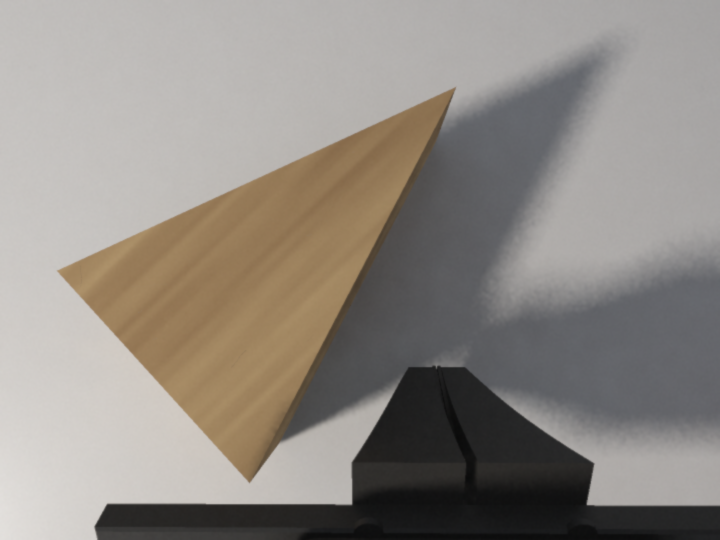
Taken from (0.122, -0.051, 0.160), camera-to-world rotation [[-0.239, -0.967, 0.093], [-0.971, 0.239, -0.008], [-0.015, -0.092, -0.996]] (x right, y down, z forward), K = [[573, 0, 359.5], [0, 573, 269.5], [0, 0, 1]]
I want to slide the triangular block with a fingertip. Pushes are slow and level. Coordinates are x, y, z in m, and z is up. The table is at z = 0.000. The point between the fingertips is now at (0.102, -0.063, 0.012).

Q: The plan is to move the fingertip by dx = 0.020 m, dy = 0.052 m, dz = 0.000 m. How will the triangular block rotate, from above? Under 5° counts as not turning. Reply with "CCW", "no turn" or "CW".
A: CW

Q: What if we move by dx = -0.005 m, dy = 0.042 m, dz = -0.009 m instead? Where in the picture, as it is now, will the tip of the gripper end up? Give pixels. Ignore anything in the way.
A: (282, 441)
